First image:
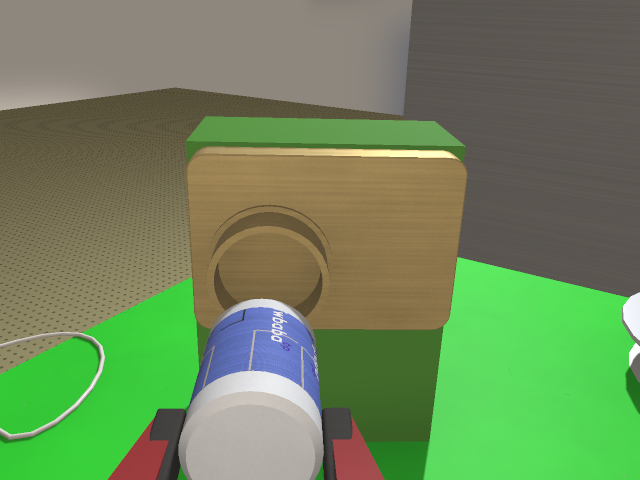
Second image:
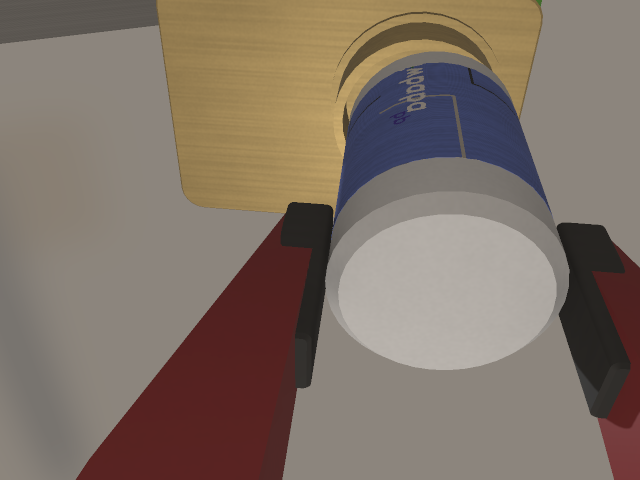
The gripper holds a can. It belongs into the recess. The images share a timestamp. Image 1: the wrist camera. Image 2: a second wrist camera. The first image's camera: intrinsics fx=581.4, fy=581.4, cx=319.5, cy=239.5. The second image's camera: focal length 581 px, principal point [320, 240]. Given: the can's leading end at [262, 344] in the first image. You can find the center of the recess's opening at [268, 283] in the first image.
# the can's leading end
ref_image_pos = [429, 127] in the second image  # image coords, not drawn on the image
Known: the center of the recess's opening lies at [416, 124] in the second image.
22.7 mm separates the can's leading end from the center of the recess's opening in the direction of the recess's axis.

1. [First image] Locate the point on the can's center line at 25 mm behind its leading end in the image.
[257, 392]

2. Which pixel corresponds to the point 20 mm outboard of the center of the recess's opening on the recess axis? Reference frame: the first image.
[265, 312]

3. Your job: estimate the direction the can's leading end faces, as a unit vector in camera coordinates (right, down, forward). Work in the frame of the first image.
[-0.04, -0.33, 0.94]

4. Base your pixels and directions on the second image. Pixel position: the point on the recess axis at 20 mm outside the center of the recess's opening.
[418, 163]

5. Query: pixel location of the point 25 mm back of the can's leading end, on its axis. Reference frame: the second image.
[435, 195]

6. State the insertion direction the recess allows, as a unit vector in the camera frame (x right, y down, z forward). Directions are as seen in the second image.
[0.11, -0.58, 0.80]

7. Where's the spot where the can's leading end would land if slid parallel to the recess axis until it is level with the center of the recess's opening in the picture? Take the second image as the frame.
[425, 86]

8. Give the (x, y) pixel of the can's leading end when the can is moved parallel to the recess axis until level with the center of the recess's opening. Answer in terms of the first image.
[265, 308]

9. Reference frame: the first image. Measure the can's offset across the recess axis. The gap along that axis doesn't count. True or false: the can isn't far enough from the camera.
False

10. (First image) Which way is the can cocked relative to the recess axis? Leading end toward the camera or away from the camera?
Away

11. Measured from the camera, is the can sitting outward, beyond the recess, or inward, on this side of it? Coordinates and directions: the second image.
Inward

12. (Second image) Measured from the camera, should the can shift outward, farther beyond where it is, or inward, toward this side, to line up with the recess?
Outward
